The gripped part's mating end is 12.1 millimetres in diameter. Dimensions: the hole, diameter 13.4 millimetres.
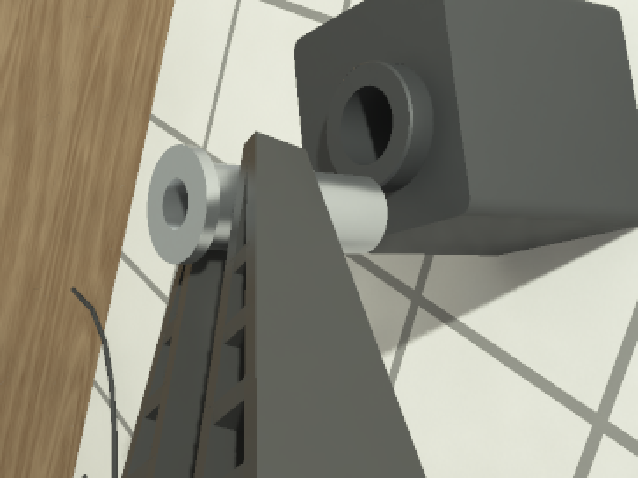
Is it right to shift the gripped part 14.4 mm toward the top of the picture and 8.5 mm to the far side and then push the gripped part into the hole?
Yes. It's already straight, so go ahead.
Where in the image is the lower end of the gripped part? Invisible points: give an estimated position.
(360, 214)
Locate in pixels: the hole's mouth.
(365, 125)
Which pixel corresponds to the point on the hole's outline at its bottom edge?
(362, 165)
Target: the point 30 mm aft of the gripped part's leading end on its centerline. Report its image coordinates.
(195, 205)
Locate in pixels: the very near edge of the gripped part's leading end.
(387, 218)
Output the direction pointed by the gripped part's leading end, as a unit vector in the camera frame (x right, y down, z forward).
[0.83, 0.07, 0.56]
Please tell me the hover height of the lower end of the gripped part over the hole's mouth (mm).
6.7 mm
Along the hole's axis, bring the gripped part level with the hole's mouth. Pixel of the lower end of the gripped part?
(393, 216)
